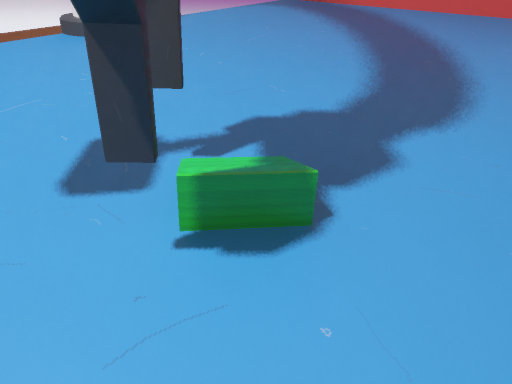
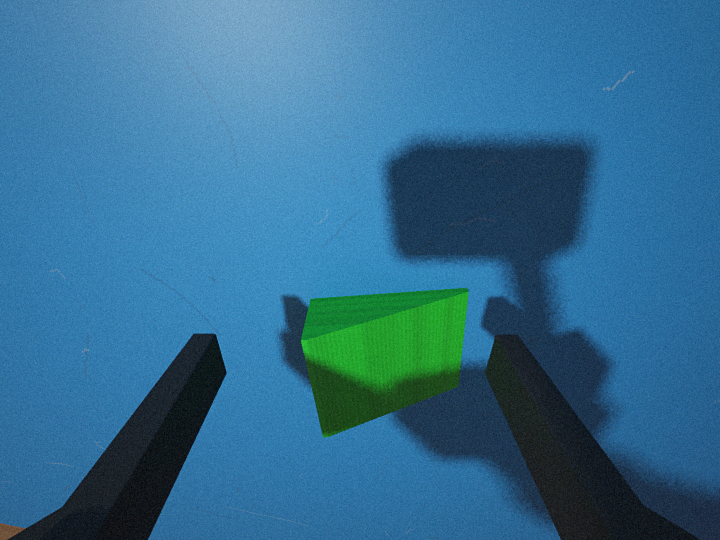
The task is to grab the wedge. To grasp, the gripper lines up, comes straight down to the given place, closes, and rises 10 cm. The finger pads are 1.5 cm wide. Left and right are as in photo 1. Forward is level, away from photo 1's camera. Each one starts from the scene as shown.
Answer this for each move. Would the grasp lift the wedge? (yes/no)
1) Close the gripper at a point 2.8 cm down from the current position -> no
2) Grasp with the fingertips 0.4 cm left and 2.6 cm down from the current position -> no
